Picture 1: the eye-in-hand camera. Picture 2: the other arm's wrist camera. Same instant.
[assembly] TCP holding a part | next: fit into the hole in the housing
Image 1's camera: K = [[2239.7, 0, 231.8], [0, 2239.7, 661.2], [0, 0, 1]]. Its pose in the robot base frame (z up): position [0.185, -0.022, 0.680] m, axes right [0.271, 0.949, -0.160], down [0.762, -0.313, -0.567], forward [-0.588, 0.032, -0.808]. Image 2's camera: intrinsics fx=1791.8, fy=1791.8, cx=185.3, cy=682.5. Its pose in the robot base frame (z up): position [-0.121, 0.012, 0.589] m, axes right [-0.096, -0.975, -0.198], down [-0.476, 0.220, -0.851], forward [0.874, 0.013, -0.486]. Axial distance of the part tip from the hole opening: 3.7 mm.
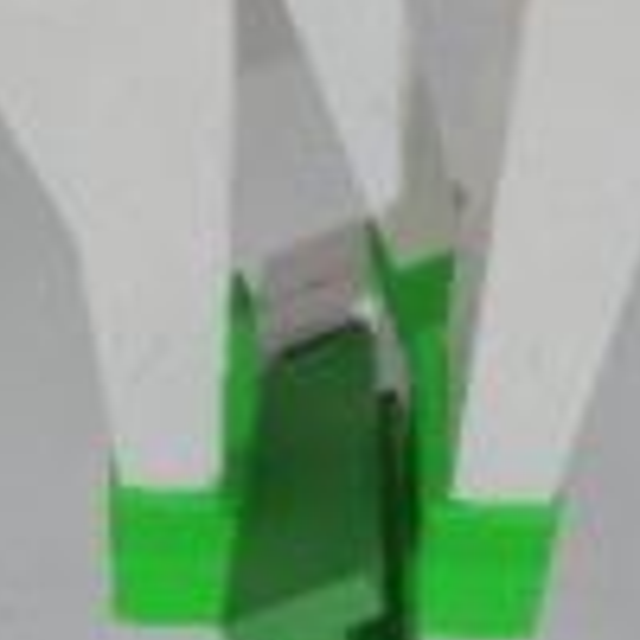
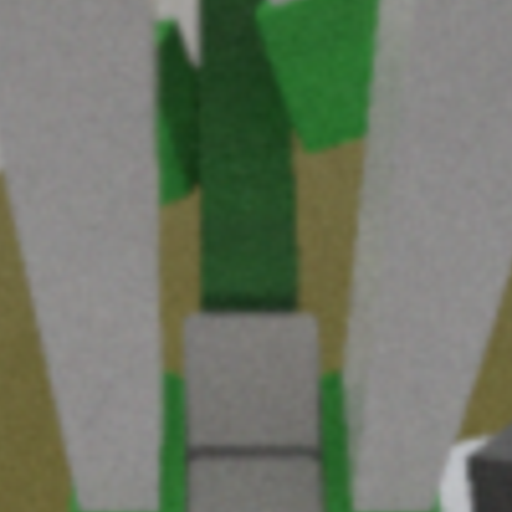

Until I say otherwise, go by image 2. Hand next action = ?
It's lined up and straight, so slide it straight in.
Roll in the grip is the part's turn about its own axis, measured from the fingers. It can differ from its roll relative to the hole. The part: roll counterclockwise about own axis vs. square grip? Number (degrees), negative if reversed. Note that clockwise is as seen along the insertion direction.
+25
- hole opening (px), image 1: (334, 387)
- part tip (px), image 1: (333, 397)
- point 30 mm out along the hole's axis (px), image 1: (331, 482)
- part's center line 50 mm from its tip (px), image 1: (326, 578)
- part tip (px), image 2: (248, 325)
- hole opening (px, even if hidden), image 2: (248, 355)
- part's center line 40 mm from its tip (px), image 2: (242, 27)
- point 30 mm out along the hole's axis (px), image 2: (244, 124)
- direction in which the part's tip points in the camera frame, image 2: [0.00, 0.90, -0.43]
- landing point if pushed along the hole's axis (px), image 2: (249, 355)
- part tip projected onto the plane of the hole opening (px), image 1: (333, 386)
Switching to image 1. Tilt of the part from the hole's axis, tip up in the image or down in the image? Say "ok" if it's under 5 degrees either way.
ok
